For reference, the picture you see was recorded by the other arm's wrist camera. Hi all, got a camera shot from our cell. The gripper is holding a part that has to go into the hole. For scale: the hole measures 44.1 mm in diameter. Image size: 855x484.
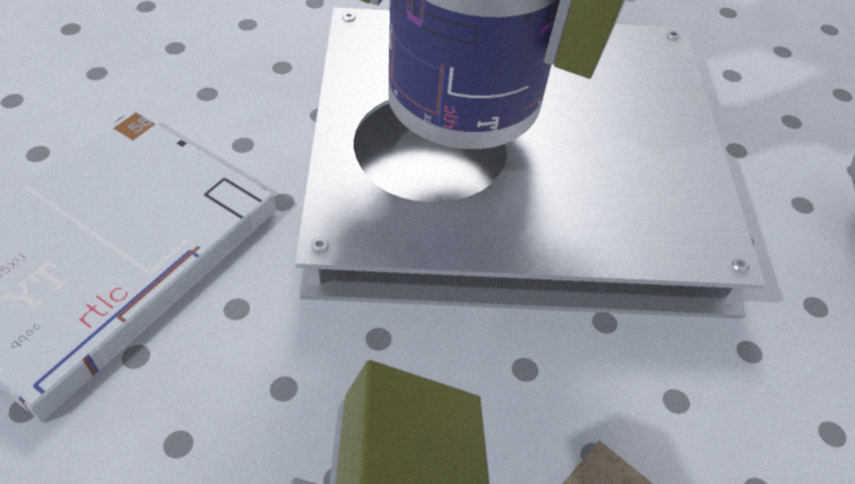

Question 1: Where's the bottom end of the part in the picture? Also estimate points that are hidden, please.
x=464, y=98

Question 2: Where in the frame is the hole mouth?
x=430, y=143

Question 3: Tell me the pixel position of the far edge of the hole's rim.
x=436, y=92

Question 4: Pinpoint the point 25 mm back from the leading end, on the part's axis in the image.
x=474, y=23

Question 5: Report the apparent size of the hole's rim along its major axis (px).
154 px

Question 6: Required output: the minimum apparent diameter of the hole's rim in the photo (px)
109 px

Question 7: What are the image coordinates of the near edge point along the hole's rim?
x=423, y=201

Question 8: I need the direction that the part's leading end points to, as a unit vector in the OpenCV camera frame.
[-0.06, 0.60, 0.80]

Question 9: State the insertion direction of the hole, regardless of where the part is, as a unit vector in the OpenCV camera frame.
[-0.06, 0.61, 0.79]

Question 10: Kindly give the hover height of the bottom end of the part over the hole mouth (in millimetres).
12 mm

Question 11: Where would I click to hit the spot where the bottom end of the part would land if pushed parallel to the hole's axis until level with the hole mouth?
x=460, y=130

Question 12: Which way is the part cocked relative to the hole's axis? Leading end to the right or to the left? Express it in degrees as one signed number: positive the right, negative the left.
0

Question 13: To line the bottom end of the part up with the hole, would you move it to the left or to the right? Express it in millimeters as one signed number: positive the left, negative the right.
8

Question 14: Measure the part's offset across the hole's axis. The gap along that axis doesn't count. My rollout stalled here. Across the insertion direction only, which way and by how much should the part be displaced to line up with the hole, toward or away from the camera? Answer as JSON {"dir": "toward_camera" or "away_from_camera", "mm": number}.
{"dir": "toward_camera", "mm": 7}
